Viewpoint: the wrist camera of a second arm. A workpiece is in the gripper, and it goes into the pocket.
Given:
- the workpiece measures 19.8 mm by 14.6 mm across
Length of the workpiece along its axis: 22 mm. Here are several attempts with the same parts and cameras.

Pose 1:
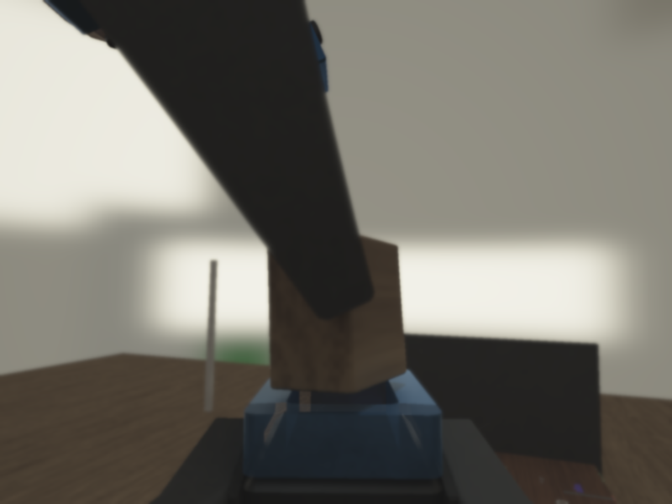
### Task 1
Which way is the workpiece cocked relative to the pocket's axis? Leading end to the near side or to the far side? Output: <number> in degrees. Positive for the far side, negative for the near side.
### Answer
-3.2
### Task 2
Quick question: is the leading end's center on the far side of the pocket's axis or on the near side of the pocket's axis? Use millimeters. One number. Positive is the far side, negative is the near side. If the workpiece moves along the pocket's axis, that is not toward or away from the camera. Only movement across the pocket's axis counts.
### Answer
-2.2
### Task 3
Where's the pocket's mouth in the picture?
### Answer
(342, 386)
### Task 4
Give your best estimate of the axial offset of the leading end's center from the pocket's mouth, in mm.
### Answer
1.4 mm

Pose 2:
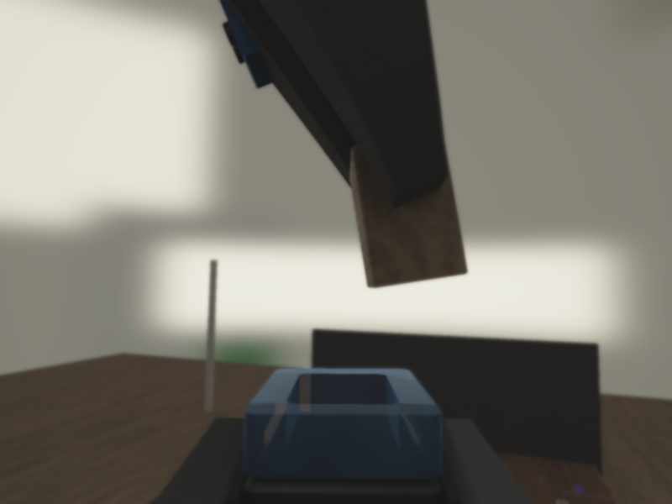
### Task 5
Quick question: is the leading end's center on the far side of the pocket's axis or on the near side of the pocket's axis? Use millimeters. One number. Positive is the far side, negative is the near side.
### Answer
+3.2
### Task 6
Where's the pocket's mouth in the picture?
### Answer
(342, 386)
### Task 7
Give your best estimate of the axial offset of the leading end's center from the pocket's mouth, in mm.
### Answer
17.3 mm

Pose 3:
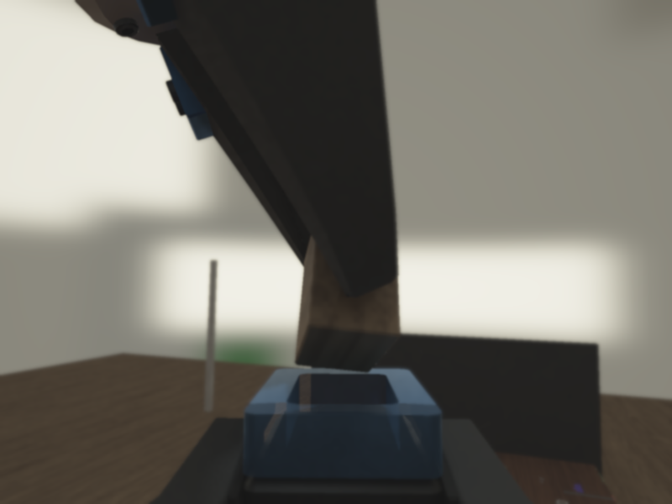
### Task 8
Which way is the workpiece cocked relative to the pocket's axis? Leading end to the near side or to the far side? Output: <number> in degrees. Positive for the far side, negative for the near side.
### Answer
-28.0
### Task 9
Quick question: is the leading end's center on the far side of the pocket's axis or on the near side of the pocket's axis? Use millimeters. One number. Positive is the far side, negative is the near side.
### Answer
+1.8
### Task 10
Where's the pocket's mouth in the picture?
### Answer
(342, 386)
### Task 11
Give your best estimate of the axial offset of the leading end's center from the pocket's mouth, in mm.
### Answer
5.3 mm

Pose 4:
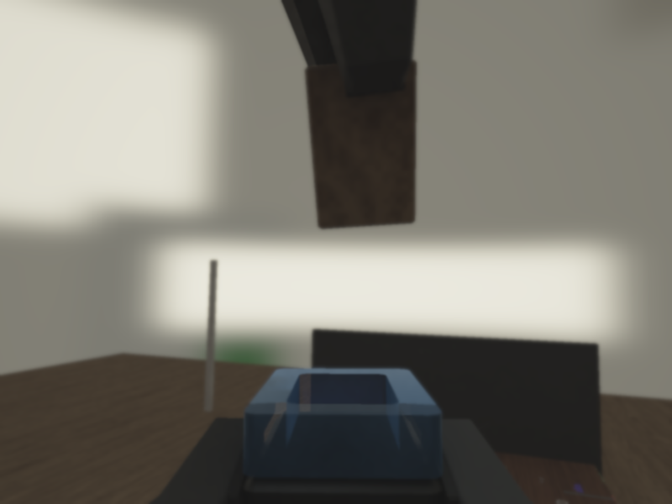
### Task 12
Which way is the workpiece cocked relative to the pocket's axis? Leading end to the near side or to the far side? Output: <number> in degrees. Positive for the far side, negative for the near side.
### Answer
+27.9
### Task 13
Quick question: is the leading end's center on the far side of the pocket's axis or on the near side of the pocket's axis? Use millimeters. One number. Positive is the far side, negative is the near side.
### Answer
-0.7
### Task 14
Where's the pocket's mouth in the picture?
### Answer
(342, 386)
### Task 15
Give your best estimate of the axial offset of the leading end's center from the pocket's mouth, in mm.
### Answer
29.9 mm

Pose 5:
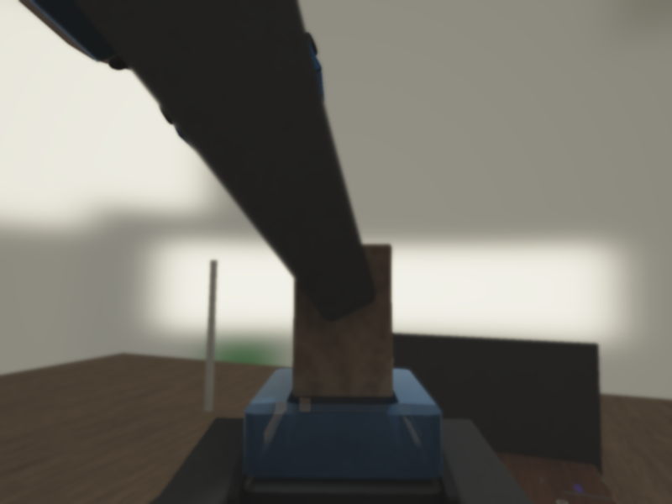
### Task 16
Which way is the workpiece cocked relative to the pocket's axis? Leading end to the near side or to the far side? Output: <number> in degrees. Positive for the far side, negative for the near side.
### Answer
0.0
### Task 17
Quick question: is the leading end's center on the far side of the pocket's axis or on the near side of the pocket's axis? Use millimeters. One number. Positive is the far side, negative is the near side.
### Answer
0.0
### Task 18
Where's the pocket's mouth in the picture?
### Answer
(342, 386)
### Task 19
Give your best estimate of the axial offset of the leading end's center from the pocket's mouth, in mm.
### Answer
0.5 mm

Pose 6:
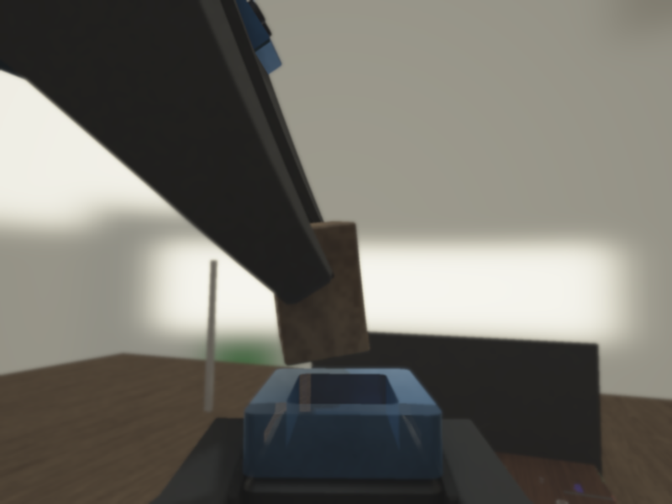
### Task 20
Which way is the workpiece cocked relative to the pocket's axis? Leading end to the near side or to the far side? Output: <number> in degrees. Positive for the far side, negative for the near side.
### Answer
+10.1
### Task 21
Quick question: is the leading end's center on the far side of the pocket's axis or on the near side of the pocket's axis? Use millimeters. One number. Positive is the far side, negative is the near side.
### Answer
+10.0
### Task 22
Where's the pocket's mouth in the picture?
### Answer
(342, 386)
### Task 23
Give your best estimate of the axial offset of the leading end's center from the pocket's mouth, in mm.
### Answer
5.8 mm

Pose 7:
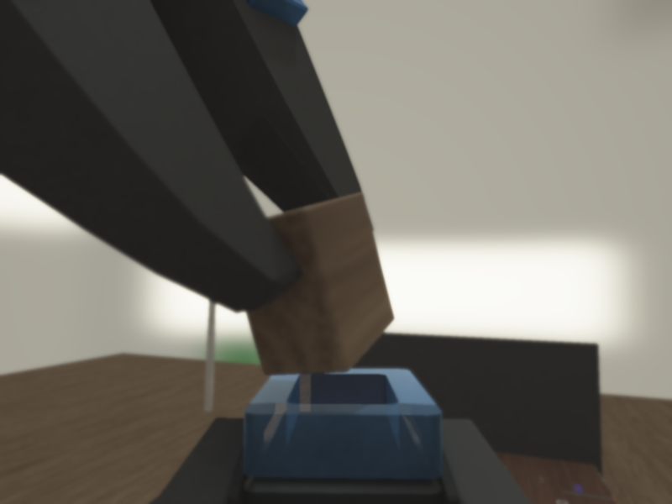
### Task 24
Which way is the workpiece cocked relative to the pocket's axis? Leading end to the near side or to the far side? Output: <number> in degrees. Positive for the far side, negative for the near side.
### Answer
+11.6
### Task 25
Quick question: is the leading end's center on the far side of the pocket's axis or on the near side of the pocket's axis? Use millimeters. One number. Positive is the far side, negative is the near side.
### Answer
-3.5
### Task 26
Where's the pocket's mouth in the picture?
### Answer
(342, 386)
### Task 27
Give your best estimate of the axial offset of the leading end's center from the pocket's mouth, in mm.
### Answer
7.1 mm

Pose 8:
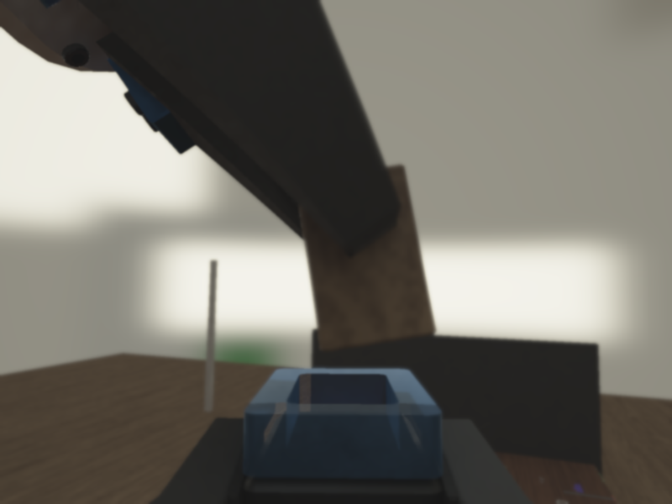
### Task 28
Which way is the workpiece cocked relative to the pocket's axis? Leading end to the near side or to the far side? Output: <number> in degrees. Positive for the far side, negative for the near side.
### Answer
-4.7
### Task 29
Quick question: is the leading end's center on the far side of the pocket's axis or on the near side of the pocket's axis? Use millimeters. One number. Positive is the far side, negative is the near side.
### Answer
-9.8
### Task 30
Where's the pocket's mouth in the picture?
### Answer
(342, 386)
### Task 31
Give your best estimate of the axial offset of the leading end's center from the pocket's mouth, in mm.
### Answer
8.8 mm
